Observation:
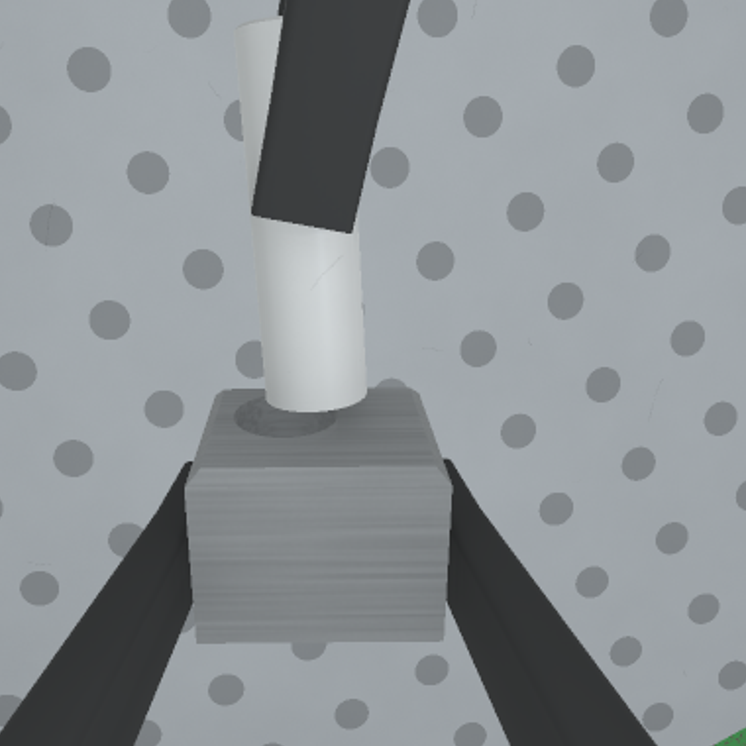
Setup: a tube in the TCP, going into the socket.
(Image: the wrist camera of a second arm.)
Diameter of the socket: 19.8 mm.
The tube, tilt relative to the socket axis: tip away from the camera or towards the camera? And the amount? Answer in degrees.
3.9 degrees towards

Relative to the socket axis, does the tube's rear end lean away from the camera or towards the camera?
Away

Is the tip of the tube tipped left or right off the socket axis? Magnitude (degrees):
3.1 degrees right

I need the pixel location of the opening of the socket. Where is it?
(285, 414)

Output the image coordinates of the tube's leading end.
(316, 394)

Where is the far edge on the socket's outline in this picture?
(286, 393)

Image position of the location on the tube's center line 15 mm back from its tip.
(311, 317)

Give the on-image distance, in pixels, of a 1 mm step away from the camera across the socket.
2.2

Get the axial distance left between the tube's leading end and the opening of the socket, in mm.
3.6

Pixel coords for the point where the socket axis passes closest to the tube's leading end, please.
(285, 396)

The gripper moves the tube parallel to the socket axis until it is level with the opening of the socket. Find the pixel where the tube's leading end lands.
(316, 411)
